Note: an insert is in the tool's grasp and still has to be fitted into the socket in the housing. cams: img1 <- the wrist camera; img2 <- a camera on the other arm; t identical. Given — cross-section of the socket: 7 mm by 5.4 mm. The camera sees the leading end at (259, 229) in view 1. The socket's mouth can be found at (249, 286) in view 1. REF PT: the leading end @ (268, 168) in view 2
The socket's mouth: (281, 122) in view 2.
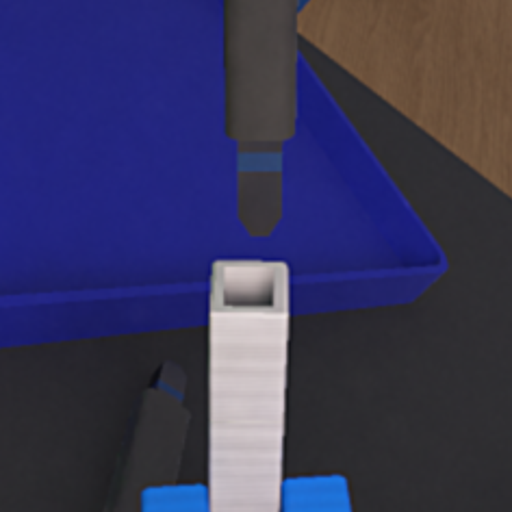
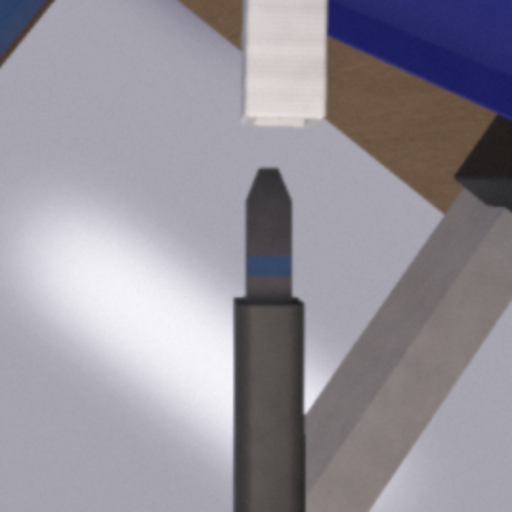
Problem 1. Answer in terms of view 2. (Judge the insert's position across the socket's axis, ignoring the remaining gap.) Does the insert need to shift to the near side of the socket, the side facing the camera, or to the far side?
near

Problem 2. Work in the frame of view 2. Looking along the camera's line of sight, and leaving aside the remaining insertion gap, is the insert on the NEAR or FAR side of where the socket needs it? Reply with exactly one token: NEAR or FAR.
FAR

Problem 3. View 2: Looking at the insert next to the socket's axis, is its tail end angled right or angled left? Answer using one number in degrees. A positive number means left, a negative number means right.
-1

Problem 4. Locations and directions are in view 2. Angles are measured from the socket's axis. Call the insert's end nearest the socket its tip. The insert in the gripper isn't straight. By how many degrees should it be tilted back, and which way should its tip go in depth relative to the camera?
2°, tip away from the camera

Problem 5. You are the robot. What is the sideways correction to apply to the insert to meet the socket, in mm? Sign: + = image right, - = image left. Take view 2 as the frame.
+1.3 mm

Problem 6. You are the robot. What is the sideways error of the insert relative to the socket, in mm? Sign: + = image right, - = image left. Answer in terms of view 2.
-1.3 mm
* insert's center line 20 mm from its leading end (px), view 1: (260, 61)
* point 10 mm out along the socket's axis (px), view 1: (251, 209)
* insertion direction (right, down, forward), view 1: [-0.02, 0.84, 0.54]
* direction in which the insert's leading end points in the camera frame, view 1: [0.00, 0.86, 0.51]
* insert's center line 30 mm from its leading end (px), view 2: (268, 454)
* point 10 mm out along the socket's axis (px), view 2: (280, 219)
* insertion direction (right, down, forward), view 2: [0.02, -0.99, 0.11]
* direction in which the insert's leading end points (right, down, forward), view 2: [0.00, -1.00, 0.07]
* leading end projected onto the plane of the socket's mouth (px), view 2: (269, 126)
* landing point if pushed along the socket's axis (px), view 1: (258, 263)

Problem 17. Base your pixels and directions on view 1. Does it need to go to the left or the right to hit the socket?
left

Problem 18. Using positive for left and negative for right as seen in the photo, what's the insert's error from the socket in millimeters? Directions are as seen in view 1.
-0.9 mm

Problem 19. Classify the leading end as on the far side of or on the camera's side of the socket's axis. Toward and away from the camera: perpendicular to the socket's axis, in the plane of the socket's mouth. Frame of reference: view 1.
far side
